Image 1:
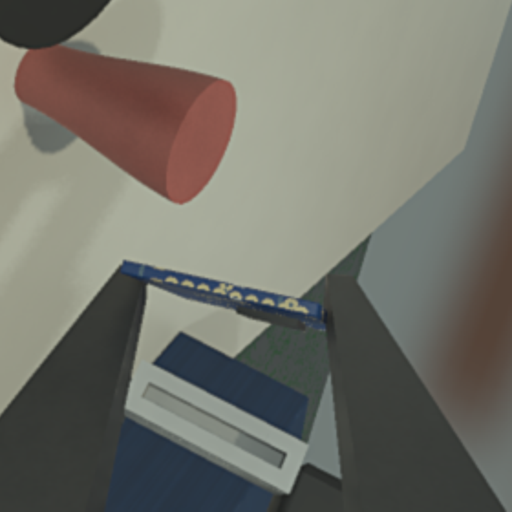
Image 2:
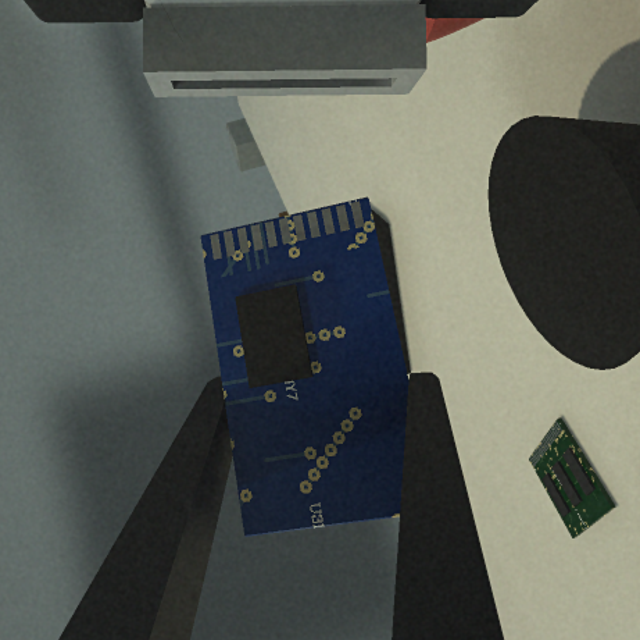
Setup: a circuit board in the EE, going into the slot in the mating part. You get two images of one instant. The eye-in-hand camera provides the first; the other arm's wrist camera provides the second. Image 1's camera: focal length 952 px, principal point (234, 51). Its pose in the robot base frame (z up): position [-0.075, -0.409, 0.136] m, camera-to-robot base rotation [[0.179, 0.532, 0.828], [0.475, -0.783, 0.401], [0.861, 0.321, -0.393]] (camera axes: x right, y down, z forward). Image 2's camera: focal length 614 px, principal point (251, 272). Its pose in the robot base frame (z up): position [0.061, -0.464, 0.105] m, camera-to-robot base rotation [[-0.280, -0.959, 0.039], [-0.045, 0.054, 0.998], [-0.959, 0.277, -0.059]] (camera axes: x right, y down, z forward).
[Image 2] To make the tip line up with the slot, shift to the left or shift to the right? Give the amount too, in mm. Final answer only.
0.2 mm right
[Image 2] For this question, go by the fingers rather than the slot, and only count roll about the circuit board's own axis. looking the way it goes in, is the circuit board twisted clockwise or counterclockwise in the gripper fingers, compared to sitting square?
clockwise
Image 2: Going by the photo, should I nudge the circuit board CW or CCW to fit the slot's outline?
Nudge it 12° CW.
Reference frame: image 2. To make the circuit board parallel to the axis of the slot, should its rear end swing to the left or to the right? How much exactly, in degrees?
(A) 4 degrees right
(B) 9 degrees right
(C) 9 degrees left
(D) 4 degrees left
C
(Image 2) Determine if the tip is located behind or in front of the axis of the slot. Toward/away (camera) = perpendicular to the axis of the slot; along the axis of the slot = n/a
Behind
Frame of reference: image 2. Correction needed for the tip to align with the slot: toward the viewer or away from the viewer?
Toward
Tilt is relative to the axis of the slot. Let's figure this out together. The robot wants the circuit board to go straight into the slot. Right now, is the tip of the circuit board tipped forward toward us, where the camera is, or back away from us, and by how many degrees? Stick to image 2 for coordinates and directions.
Back away from us, 10 degrees.
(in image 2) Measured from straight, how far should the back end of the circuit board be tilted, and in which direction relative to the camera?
10°, away from the camera
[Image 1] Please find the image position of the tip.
(261, 311)
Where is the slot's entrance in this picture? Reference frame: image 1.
(213, 424)
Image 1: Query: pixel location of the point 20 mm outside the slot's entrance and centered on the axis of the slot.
(219, 415)
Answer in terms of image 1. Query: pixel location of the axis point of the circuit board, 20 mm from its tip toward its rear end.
(242, 301)
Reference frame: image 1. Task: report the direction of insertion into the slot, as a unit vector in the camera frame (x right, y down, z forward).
[-0.06, 0.43, 0.90]
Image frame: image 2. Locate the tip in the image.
(283, 217)
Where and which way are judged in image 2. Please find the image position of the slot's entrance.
(283, 83)
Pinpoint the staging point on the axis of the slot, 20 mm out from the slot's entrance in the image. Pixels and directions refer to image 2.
(285, 261)
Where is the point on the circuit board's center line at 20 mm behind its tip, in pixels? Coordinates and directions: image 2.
(309, 360)
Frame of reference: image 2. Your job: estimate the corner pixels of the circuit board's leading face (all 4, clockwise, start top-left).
(200, 234), (368, 196), (368, 199), (203, 237)
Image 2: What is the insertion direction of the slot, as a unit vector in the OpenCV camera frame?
[-0.01, -1.00, 0.05]
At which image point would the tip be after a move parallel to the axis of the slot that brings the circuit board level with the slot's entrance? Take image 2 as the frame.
(281, 127)
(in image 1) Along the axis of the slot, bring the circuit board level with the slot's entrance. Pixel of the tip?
(255, 324)
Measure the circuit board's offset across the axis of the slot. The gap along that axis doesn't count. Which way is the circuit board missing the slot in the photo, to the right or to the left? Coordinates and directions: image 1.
It's missing it to the right.
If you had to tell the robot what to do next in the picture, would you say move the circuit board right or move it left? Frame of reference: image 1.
I'd say move it left.
